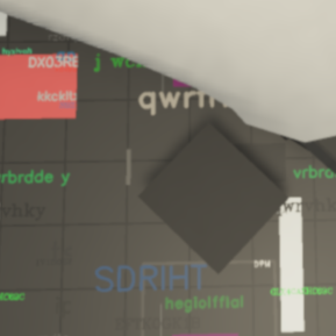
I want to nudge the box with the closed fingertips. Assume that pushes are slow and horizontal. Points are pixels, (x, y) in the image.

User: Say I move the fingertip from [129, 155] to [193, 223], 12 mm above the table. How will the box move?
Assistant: It slides, and turns counterclockwise by about 30° (seen from above).
